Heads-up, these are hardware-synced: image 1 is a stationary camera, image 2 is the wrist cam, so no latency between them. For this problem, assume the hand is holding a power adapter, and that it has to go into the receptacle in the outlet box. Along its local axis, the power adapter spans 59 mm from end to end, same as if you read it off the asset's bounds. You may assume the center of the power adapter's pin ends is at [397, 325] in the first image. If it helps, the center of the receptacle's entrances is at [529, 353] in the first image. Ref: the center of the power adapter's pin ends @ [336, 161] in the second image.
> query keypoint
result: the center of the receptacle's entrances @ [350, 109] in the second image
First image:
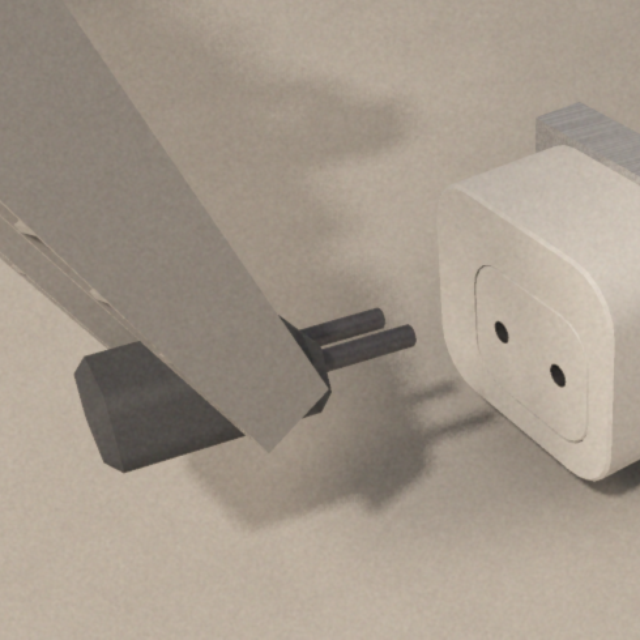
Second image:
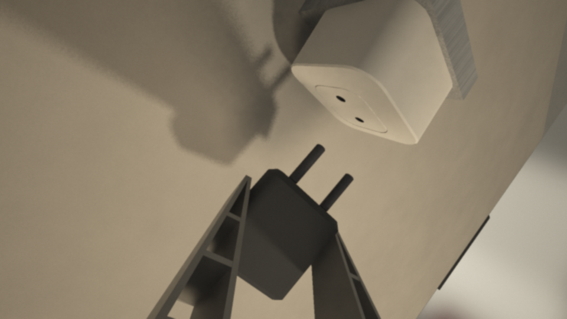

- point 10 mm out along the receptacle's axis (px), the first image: [489, 371]
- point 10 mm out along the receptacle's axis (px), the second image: [339, 127]
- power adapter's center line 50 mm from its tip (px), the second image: [257, 254]
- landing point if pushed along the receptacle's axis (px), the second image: [370, 107]
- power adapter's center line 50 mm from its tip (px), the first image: [140, 400]

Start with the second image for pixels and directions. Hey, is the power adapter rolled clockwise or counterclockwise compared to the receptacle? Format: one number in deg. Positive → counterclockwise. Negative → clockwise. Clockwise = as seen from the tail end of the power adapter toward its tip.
22

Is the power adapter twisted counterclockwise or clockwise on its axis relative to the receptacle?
counterclockwise
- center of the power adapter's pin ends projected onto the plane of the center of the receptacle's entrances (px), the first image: [509, 278]

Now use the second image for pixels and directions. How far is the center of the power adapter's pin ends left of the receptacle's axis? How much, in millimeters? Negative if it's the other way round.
-6.9

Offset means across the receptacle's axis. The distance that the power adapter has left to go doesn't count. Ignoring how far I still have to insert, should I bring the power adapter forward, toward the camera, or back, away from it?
I should bring it back.

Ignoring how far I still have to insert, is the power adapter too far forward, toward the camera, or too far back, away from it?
It's too far forward.

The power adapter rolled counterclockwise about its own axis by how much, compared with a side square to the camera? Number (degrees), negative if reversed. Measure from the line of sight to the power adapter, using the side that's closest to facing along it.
-27

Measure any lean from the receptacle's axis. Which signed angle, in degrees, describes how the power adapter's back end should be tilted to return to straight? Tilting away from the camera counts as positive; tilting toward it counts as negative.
+8°

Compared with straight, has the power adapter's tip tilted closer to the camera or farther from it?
Farther from the camera.
